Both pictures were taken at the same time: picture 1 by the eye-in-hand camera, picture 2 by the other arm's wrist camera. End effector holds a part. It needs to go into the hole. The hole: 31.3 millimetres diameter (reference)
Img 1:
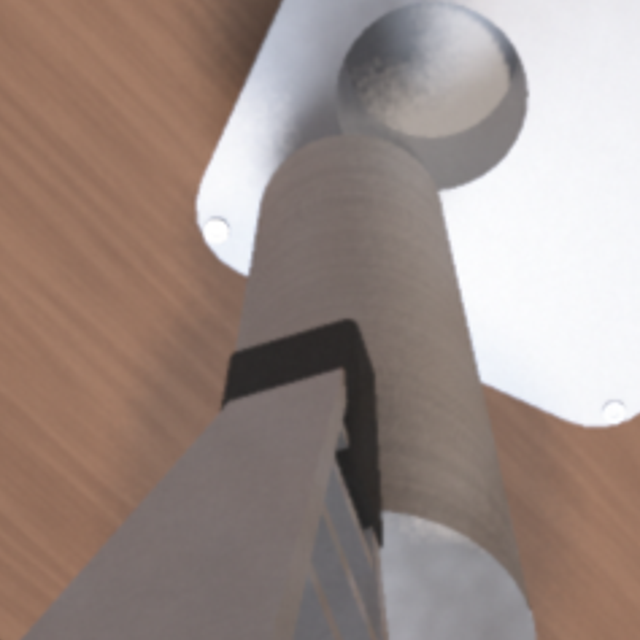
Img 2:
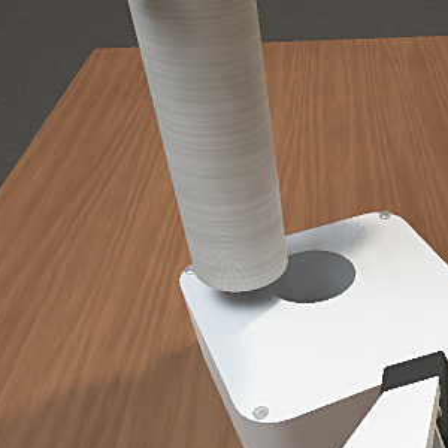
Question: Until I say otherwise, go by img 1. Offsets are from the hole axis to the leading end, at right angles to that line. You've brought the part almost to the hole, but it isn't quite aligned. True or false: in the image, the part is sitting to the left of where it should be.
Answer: True
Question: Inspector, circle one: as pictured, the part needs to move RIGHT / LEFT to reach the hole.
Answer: Right
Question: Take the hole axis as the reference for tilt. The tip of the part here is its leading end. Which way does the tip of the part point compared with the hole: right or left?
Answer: Left
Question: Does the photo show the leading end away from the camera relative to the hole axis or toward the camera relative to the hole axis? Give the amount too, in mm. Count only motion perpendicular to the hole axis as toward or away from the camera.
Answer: 18.7 mm away
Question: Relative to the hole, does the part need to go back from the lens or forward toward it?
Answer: Forward toward the lens, 18.7 mm.
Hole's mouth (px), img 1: [431, 99]
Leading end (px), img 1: [350, 225]
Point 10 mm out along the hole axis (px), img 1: [432, 116]
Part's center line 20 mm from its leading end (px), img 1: [352, 269]
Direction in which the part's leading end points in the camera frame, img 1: [-0.03, -0.42, 0.91]
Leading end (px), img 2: [241, 263]
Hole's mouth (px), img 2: [311, 275]
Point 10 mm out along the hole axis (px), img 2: [307, 251]
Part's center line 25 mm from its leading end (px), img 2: [229, 196]
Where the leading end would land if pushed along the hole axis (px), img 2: [247, 288]
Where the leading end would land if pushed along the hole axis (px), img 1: [353, 204]
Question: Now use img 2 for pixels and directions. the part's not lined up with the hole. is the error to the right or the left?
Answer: to the left
